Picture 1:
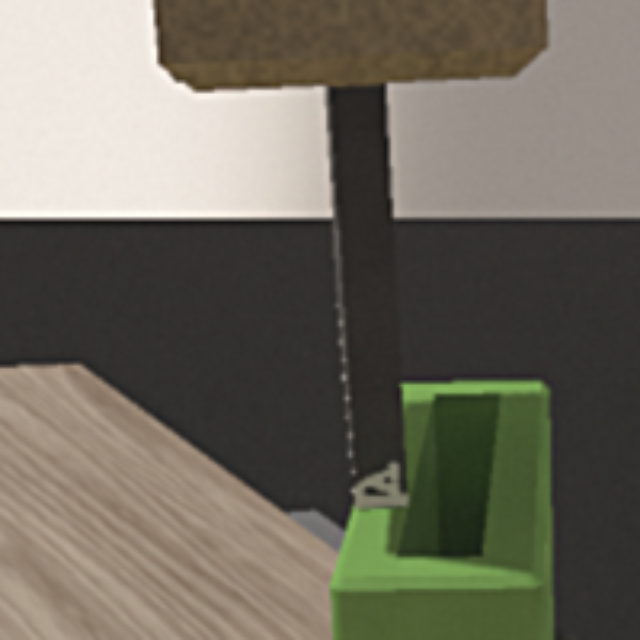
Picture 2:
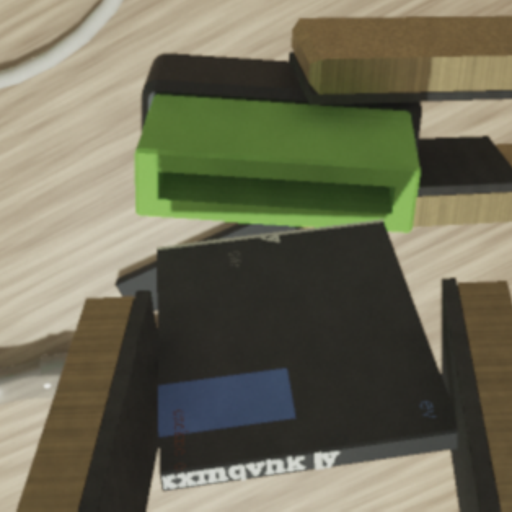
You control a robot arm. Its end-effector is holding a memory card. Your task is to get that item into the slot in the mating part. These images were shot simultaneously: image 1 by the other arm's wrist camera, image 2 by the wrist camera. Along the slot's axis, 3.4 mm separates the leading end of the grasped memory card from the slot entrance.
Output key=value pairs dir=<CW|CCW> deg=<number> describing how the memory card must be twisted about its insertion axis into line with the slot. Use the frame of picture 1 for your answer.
dir=CW deg=7
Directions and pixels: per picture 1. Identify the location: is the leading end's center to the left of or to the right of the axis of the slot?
left
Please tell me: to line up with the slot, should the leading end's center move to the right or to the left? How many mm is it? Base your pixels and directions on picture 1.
right, 3.8 mm
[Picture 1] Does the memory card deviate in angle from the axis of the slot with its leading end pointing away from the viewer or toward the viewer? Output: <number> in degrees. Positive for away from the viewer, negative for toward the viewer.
8
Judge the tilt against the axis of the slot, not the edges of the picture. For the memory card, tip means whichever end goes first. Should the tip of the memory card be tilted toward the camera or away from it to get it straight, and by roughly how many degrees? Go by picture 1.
Toward the camera, 8°
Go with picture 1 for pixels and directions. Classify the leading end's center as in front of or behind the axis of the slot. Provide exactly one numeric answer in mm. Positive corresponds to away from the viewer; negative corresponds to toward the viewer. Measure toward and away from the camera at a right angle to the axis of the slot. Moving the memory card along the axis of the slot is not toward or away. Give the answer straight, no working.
0.4
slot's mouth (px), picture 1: (455, 464)
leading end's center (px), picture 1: (369, 393)
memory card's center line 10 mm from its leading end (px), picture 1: (356, 181)
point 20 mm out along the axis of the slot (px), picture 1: (441, 19)
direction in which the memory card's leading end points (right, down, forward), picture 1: [0.02, 0.91, 0.41]
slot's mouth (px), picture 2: (275, 193)
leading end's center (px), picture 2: (271, 240)
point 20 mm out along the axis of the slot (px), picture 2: (267, 305)
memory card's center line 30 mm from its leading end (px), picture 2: (309, 443)
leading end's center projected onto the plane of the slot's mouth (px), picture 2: (272, 223)
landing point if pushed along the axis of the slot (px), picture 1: (372, 465)
